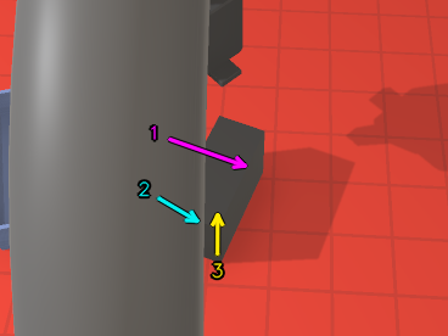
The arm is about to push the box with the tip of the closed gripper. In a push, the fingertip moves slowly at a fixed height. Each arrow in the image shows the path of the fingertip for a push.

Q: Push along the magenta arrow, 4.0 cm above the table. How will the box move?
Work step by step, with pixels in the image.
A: The push goes from (169, 139) to (244, 165).
In the image, it goes mostly right.
The center of mass is at (220, 189).
The push's line passes above the center of mass.
Pushing right, above the center of mass, turns it clockwise.
Answer: It slides, and turns clockwise by about 55° (seen from above).
